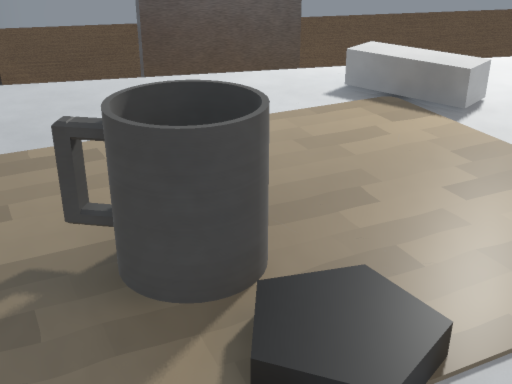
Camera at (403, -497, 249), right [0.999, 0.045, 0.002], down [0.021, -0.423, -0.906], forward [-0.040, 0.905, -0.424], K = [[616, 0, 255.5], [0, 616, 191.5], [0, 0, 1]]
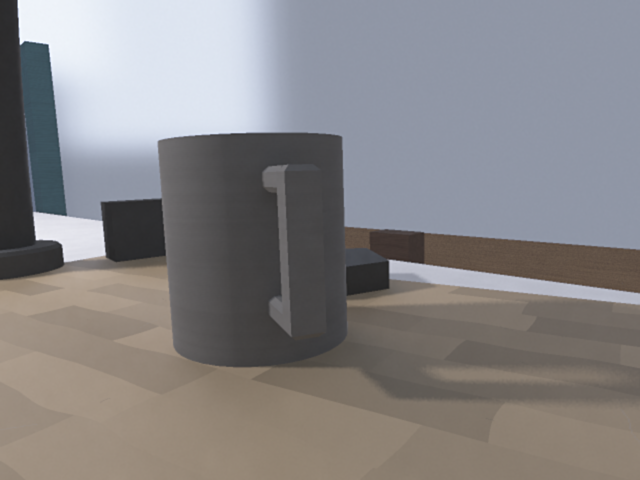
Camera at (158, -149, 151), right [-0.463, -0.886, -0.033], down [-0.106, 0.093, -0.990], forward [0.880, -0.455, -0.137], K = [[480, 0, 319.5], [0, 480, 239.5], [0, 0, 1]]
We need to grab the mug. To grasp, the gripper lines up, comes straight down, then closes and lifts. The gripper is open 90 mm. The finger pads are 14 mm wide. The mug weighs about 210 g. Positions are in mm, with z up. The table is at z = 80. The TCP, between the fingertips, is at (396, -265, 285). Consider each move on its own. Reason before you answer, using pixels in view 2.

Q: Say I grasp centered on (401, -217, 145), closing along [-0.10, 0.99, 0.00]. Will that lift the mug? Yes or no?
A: Open fingertips: (125, 193) and (293, 185)
Their height above the table: 65 mm
Way in: clear.
The fingers overlap it by 21 mm from their tips.
They meet a corner or a slope.
That's too steep for friction to hold.
Answer: No

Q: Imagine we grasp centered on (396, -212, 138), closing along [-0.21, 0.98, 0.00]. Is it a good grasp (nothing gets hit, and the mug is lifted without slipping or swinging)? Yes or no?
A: Open fingertips: (119, 209) and (286, 197)
Their height above the table: 58 mm
Way in: clear.
The fingers overlap it by 28 mm from their tips.
They meet a corner or a slope.
That's too steep for friction to hold.
Answer: No
